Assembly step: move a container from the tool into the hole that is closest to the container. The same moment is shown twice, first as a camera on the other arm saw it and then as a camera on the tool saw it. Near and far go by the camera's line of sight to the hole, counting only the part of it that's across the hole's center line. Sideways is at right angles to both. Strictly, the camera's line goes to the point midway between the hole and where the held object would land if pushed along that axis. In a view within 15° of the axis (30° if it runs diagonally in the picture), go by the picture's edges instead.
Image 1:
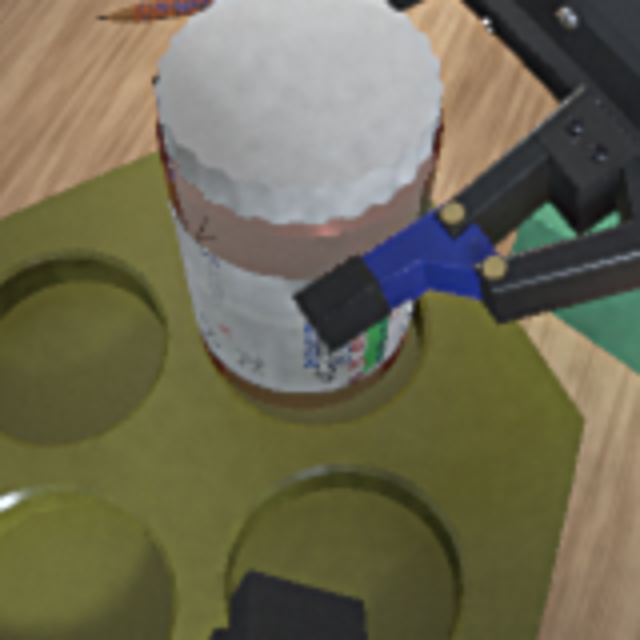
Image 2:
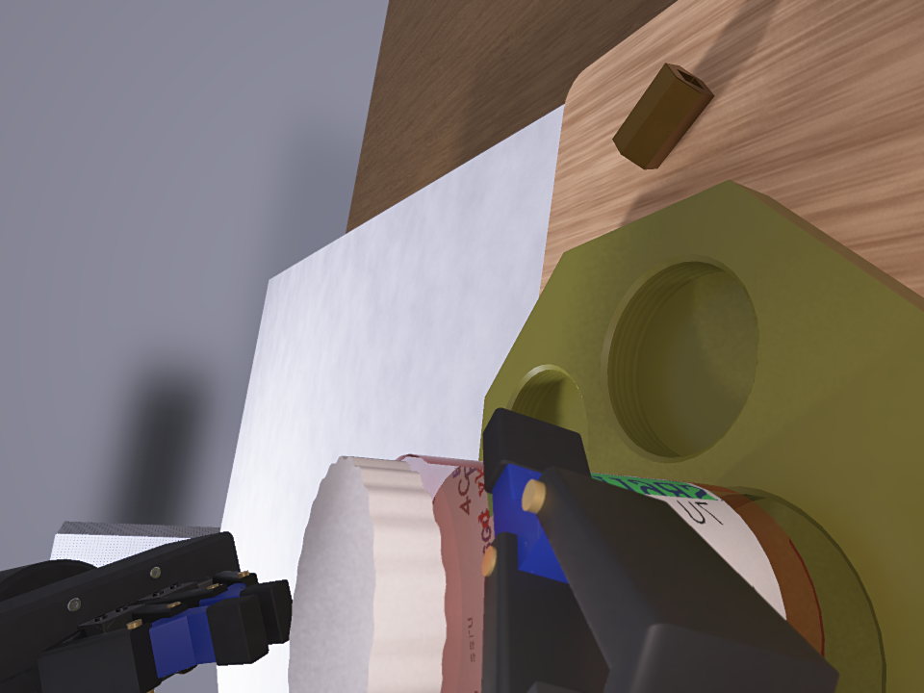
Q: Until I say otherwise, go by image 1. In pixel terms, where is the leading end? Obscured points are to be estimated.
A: [303, 315]
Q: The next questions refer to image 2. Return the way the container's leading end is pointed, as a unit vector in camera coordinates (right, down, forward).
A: [0.89, 0.18, 0.42]
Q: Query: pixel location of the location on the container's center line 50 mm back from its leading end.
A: [559, 608]
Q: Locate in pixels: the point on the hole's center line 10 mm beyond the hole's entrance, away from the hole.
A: [717, 624]
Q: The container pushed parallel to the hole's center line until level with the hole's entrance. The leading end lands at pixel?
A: [735, 605]
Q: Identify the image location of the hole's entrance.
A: [744, 623]
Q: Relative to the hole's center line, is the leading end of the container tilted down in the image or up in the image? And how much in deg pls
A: 0°
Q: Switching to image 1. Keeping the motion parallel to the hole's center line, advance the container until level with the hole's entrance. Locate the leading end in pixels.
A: [303, 327]
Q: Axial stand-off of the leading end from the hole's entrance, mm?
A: 8 mm
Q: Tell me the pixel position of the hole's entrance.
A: [317, 322]
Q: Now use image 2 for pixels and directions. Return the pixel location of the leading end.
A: [714, 606]
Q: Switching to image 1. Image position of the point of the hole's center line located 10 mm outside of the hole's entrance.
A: [317, 307]
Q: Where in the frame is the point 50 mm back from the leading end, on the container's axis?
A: [301, 222]
